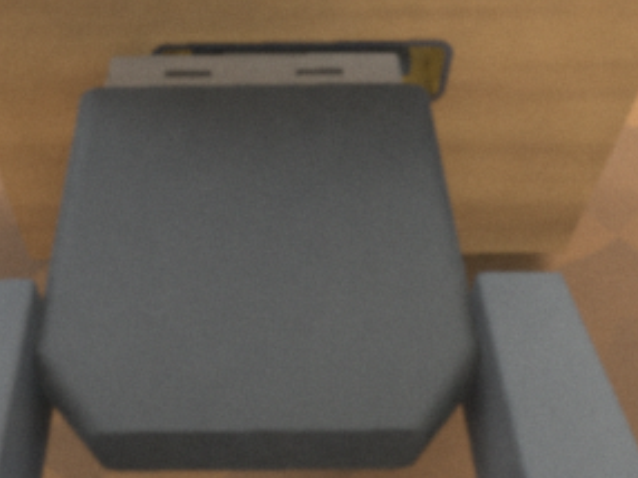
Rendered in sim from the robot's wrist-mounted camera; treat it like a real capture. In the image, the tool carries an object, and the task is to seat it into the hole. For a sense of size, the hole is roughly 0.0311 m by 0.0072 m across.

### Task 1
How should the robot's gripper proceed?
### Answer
Move the object 5.2 mm right and 1.1 mm away from the camera. Then guide it straight in.
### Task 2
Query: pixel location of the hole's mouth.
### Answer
(300, 74)
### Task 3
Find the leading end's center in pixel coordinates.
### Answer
(253, 78)
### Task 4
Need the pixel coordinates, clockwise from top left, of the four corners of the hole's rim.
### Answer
(157, 50), (447, 45), (435, 98), (163, 102)
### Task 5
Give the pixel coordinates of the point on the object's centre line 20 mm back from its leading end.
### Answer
(255, 220)
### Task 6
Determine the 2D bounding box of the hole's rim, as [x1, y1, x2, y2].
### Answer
[157, 45, 447, 102]
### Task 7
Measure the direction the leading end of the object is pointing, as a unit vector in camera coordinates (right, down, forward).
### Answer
[0.00, -0.79, 0.61]
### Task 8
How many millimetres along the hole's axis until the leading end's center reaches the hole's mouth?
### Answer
1.6 mm
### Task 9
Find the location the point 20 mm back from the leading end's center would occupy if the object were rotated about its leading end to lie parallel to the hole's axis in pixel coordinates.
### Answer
(255, 217)
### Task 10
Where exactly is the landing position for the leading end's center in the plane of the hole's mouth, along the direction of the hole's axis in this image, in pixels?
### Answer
(253, 69)
